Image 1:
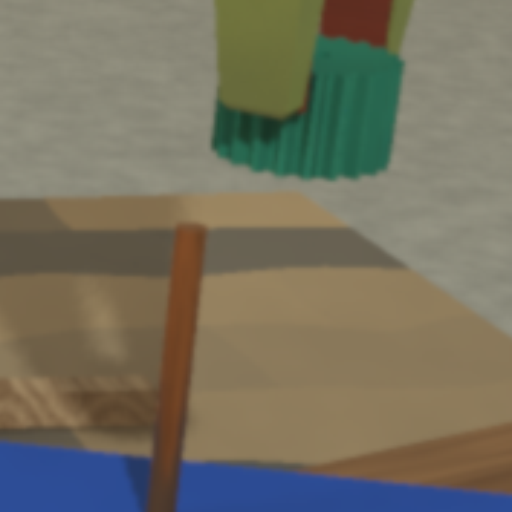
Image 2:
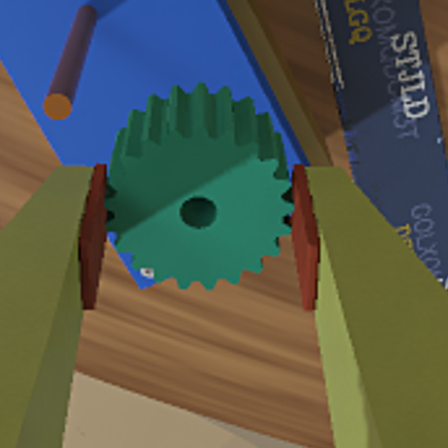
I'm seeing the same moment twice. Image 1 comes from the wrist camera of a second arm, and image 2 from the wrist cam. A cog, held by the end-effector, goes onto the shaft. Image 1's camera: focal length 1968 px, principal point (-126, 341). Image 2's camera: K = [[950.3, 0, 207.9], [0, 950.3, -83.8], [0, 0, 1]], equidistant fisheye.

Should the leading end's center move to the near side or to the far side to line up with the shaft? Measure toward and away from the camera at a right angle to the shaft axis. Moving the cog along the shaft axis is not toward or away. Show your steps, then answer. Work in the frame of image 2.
Image 2: leading end at (198, 161), shaft at (57, 107)
Image 1: leading end at (299, 154), shaft at (191, 227)
Let g be the gap along the axis, d the offset away from image 2's camera, and s the offset to the right in image 2
s ≈ 26.6 mm
In image 2 it looks 1.7 mm out along the axis: 0.41 g + 0.9 d - 0.17 s = 1.7
In image 1 it looks 14.4 mm out along the axis: 0.96 g - 0.16 d + 0.24 s = 14.4
Solving: g = 8.8 mm, d = 2.9 mm
Answer: near side
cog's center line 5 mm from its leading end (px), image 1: (302, 127)
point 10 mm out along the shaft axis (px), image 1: (197, 169)
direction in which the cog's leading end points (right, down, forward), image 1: [-0.04, 0.93, 0.38]
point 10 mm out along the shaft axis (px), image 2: (50, 129)
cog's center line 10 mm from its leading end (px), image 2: (198, 188)
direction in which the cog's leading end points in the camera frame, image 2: [-0.01, -0.21, 0.98]
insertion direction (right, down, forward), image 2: [-0.02, -0.20, 0.98]
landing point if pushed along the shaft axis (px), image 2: (198, 141)
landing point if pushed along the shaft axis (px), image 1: (293, 202)
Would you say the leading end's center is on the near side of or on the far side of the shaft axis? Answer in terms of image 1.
far side
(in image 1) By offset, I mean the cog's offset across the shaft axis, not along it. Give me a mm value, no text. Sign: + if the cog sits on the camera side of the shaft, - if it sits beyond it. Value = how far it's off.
-21.0
